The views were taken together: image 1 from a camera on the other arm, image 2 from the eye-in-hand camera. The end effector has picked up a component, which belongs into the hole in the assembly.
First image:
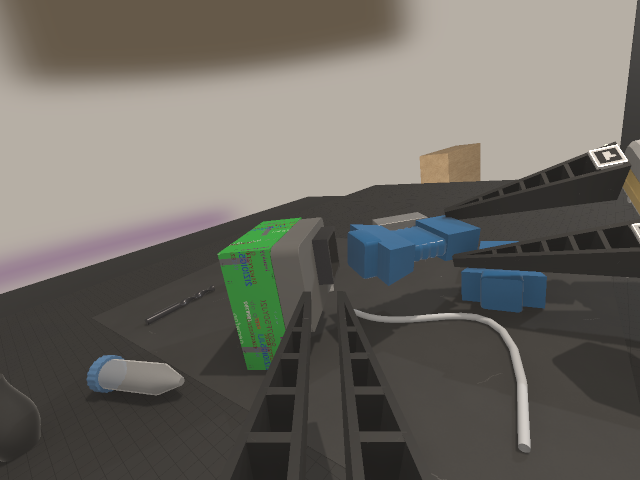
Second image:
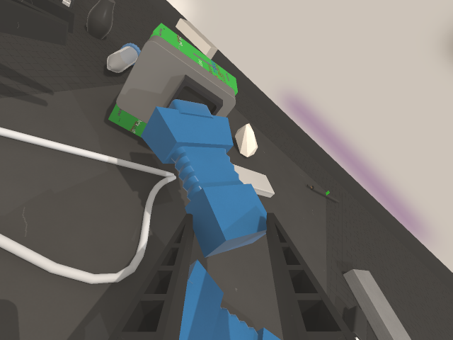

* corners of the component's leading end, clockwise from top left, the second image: [173, 98], [206, 104], [189, 130], [157, 127]
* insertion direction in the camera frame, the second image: [-0.02, -0.61, 0.79]
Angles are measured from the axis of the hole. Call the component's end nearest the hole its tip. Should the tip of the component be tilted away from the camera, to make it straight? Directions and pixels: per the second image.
Yes
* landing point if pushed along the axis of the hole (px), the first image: [332, 256]
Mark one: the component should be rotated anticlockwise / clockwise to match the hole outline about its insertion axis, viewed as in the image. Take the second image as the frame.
clockwise
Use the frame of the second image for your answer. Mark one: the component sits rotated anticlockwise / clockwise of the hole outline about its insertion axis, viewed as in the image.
anticlockwise
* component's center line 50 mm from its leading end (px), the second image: [208, 173]
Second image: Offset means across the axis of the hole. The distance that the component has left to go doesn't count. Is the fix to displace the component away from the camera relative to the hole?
Yes
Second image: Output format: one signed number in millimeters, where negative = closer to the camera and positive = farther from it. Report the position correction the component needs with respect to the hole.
2
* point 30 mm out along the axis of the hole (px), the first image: [373, 250]
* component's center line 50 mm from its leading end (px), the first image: [412, 243]
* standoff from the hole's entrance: 17 mm
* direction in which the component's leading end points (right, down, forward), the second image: [-0.41, -0.81, 0.42]
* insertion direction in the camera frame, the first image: [-0.97, 0.08, 0.23]
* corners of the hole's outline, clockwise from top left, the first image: [334, 229], [339, 264], [333, 279], [328, 241]
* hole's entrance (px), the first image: [334, 253]
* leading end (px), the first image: [355, 254]
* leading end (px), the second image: [182, 115]
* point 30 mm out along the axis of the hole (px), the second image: [188, 129]
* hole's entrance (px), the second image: [191, 110]
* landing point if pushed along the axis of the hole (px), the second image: [184, 105]
